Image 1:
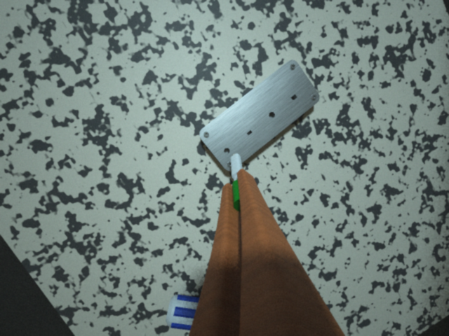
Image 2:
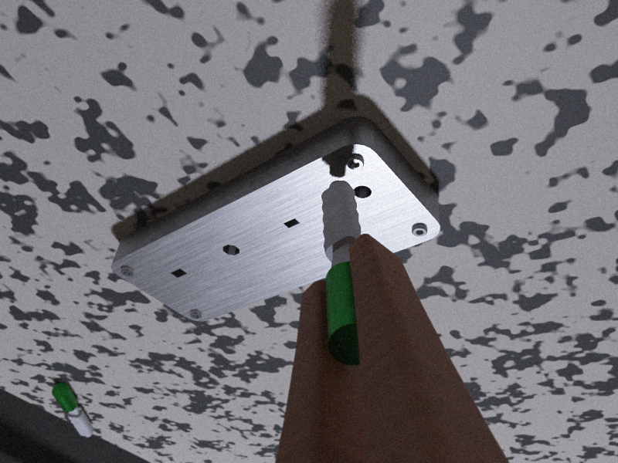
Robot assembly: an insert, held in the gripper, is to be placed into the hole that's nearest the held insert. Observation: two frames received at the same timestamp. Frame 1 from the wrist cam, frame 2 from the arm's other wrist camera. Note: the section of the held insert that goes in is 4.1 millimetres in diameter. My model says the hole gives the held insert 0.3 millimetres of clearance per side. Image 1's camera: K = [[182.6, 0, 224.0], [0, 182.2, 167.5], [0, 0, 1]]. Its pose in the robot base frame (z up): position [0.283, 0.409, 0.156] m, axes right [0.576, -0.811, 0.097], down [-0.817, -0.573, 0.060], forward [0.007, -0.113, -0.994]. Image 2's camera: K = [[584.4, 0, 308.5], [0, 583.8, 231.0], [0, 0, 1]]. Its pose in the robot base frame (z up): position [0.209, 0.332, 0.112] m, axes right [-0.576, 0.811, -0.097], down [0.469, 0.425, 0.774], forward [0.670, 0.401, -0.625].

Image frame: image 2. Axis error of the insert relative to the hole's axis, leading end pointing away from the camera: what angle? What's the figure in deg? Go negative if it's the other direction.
24
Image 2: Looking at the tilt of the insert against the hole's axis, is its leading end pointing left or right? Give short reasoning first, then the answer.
Leading end at (337, 187)
50 mm back along its center line: (349, 302)
If it were straight, that would be at (320, 376)
The difference has a component of 25.0 px right
At about 5.53 px/mm, that's 25.0 / 5.53 = 4.5 mm
Its back end leans asin(4.5 / 50) = 5° that way, so its leading end points left
Answer: left
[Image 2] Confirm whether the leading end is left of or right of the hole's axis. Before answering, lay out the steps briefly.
Leading end at (337, 187), hole at (362, 192)
Gap along the axis ≈ 2.9 mm
Pushed straight in, it lands at (338, 179)
Its miss has a component of 25.1 px left
Scale that way ≈ 3.99 px/mm
Offset = 25.1 / 3.99 = 6.3 mm
Answer: left
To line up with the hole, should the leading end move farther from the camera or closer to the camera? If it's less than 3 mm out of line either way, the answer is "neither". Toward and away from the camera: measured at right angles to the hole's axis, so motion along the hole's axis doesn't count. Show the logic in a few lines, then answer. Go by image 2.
Leading end at (337, 187), hole at (362, 192)
Gap along the axis ≈ 2.9 mm
Pushed straight in, it lands at (338, 179)
Its miss has a component of 11.0 px closer to the camera
Scale that way ≈ 2.75 px/mm
Offset = 11.0 / 2.75 = 4.0 mm
Answer: farther
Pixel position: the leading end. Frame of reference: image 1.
(235, 155)
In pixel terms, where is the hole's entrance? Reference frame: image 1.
(226, 150)
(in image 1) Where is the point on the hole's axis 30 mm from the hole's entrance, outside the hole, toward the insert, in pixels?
(231, 149)
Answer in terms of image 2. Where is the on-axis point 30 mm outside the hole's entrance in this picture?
(357, 291)
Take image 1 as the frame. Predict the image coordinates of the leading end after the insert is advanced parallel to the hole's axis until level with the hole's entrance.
(234, 155)
